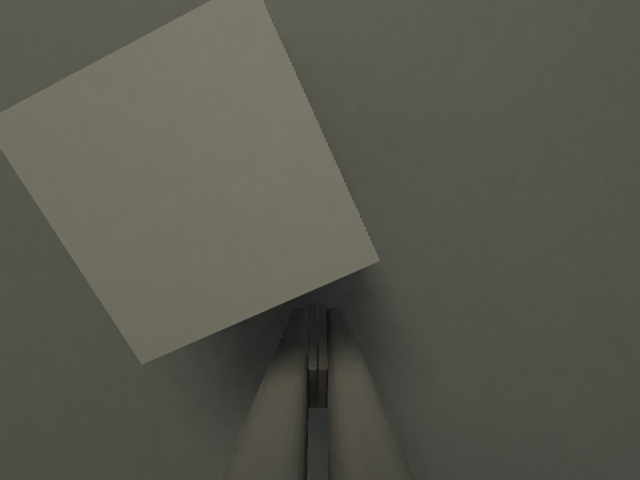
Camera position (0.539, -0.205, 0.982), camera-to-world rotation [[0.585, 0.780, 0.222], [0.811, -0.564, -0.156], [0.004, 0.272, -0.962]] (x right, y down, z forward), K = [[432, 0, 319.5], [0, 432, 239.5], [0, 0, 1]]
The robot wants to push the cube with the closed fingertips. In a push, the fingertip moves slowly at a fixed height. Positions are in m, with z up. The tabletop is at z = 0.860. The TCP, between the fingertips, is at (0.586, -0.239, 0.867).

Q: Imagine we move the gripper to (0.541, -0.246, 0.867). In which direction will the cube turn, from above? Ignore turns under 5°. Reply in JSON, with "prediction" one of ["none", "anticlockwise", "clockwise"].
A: {"prediction": "clockwise"}

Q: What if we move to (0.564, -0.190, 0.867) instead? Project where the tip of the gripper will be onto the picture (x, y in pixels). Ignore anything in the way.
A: (419, 166)

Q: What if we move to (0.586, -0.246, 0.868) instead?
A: (297, 340)

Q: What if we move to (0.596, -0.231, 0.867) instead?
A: (359, 338)
